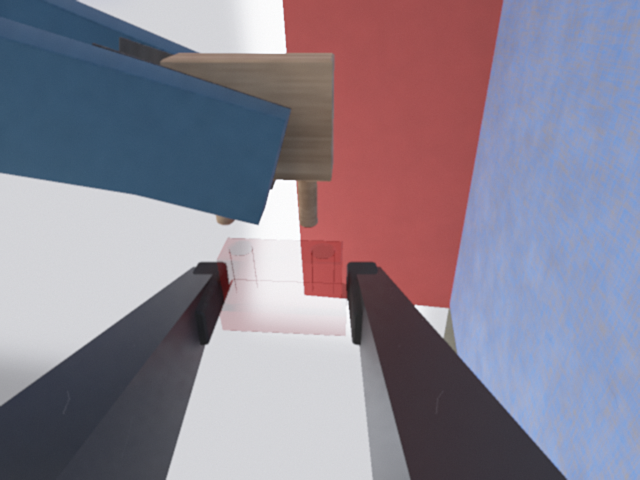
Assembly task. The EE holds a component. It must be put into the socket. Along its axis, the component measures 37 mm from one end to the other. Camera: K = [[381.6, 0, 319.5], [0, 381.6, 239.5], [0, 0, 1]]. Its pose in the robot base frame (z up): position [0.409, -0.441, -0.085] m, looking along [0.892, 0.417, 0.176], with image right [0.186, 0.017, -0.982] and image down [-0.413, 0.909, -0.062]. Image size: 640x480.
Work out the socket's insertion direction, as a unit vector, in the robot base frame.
[0.15, 0.99, 0.04]

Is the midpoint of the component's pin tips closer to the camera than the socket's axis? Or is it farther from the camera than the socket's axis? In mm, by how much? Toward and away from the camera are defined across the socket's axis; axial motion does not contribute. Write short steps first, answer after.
Leading end at (267, 223), socket at (281, 249)
Gap along the axis ≈ 5.4 mm
Pushed straight in, it lands at (269, 241)
Its miss has a component of 8.7 px farther from the camera
Scale that way ≈ 2.25 px/mm
Offset = 8.7 / 2.25 = 3.9 mm
Final answer: farther, 3.9 mm

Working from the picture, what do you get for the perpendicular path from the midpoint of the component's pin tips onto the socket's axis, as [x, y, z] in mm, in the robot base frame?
[-2.6, 0.6, -4.0]

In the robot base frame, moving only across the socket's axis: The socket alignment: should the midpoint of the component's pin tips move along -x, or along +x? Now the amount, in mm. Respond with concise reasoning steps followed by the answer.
Move right ≈ 2.9 mm, along [0.33, -0.02, -0.95]
Move farther from the camera ≈ -3.9 mm, along [0.93, -0.16, 0.32]
x: 2.9 × 0.33 + -3.9 × 0.93 = -2.7 mm
Final answer: -x, 2.7 mm

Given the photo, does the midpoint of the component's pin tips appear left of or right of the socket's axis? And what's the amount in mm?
left, 2.9 mm

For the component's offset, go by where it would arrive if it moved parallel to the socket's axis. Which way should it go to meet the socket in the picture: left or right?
Right

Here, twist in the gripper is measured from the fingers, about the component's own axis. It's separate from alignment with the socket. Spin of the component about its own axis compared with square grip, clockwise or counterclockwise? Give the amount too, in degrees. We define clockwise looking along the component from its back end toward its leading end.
0°

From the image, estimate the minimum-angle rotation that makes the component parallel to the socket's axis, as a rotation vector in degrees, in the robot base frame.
[0, 0, 0]
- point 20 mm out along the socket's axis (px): (275, 173)
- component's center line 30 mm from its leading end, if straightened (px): (254, 95)
